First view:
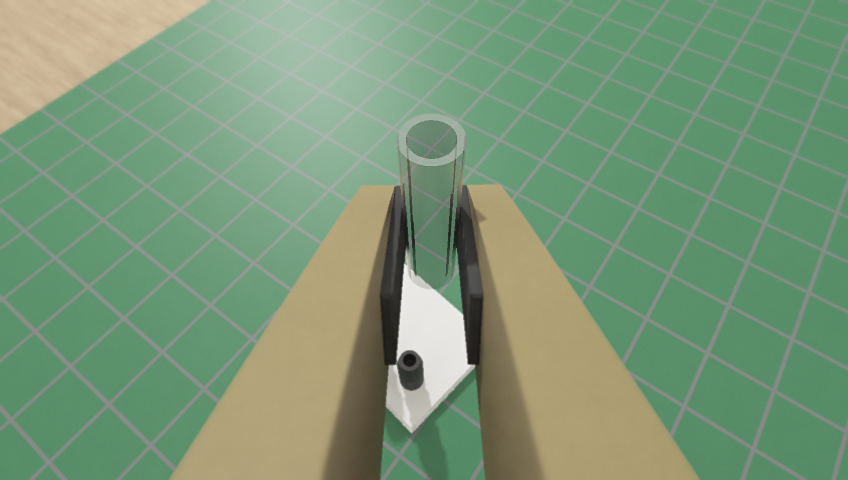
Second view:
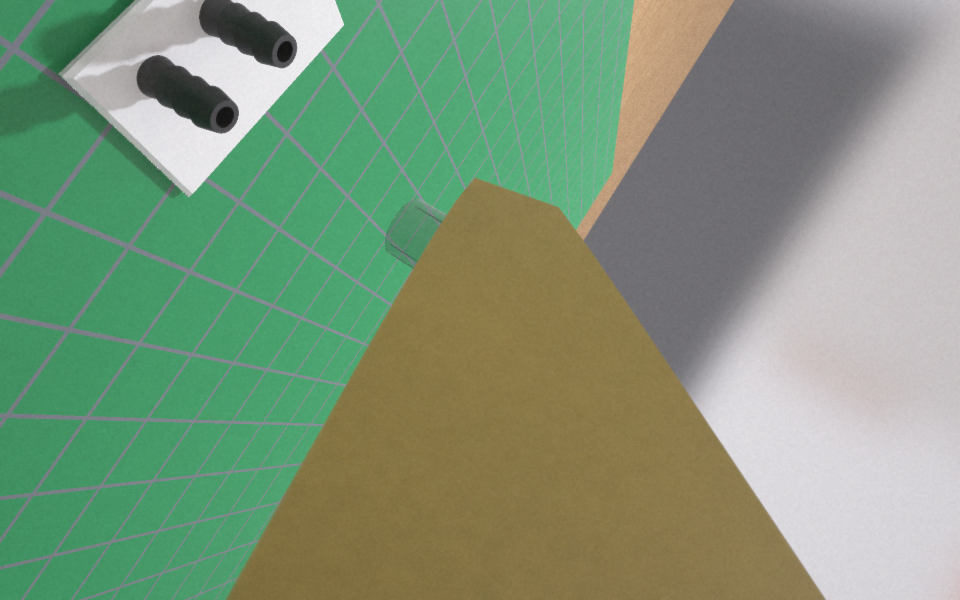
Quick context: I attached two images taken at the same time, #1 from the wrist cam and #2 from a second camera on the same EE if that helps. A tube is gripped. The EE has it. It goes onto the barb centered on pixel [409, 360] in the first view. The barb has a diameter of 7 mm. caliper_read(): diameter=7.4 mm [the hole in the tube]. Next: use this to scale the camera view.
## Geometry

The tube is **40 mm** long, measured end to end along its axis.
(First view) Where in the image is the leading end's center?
(430, 268)
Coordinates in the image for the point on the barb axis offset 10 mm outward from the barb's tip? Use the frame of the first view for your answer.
(407, 346)
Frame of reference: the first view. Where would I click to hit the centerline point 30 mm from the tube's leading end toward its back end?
(431, 181)
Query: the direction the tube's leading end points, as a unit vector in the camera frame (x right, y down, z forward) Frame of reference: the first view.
[0.01, 0.52, 0.86]
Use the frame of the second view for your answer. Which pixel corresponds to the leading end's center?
(404, 226)
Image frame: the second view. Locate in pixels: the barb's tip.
(225, 117)
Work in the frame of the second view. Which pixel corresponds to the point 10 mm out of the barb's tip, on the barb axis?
(273, 145)
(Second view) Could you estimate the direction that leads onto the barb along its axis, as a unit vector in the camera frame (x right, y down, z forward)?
[-0.83, -0.50, 0.26]
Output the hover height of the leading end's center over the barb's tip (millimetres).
29.8 mm
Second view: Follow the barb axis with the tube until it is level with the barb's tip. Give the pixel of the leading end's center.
(265, 143)
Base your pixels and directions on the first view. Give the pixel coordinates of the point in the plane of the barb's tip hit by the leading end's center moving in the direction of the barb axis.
(431, 323)
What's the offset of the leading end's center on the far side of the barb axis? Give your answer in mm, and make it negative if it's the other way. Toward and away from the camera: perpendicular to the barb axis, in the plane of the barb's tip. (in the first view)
9.4
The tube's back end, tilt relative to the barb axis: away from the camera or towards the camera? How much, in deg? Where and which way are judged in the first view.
towards, 1.3°
